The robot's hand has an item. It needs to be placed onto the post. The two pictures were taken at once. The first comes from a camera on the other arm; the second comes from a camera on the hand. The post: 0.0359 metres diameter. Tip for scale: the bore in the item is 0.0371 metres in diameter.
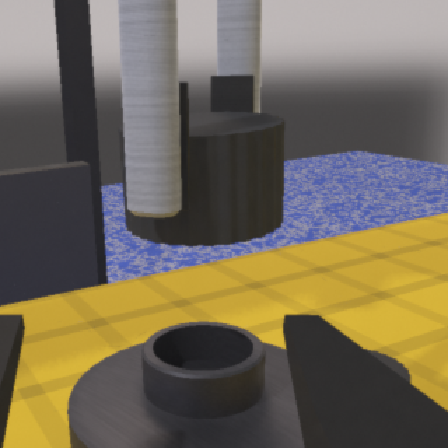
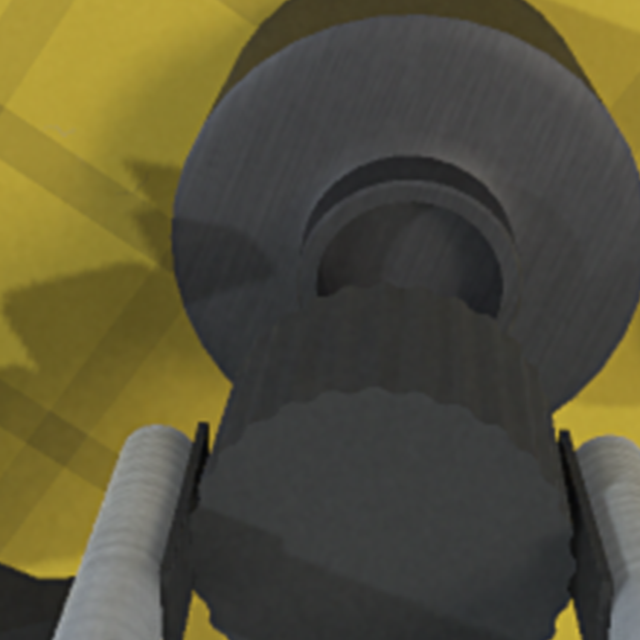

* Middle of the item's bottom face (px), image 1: (203, 220)
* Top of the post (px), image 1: (202, 346)
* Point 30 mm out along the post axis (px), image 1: (200, 248)
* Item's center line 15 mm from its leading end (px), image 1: (201, 165)
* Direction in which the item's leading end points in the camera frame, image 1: [0.06, 0.94, 0.33]
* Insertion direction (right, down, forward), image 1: [0.04, 0.95, 0.30]
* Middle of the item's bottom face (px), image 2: (387, 432)
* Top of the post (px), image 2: (409, 288)
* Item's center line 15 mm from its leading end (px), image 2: (382, 501)
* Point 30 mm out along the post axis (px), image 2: (412, 382)
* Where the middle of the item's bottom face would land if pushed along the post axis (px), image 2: (388, 302)
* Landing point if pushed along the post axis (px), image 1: (206, 352)
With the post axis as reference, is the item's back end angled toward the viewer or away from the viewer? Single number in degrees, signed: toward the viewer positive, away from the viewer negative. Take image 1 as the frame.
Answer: +2.0
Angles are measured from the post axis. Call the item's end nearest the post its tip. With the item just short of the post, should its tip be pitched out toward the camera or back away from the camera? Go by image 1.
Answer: Out toward the camera
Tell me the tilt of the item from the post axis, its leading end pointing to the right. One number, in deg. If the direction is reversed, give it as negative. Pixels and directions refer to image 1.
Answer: +0.9
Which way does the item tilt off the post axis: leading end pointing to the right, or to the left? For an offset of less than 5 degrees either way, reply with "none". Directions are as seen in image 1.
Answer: none
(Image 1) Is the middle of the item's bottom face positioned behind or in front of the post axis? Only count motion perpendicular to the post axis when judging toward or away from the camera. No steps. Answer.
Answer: In front
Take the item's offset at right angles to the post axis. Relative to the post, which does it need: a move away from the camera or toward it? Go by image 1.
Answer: away
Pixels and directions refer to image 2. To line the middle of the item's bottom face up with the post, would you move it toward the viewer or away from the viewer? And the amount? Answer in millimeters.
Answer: 2.3 mm toward
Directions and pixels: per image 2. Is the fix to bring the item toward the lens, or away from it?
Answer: Toward the lens, 2.3 mm.
